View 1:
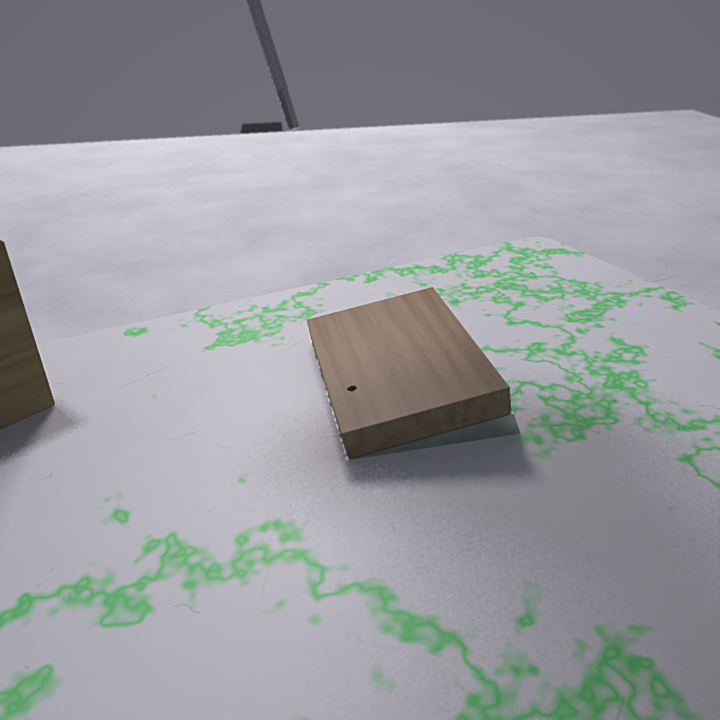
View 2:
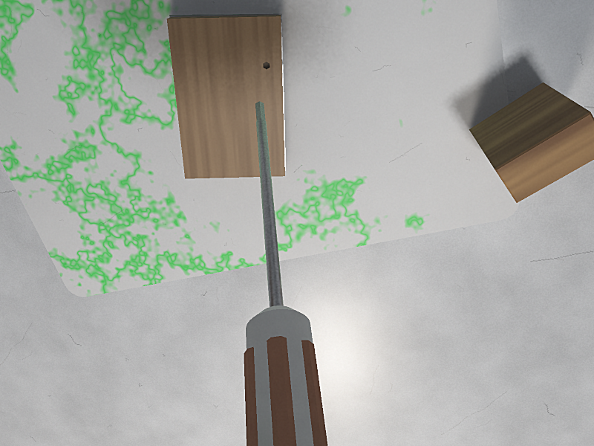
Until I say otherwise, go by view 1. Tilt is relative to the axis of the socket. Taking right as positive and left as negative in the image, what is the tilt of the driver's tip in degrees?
5°
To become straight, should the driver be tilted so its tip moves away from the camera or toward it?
It should be tilted so its tip moves away from the camera.
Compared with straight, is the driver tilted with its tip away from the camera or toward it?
It's tilted with its tip toward the camera.
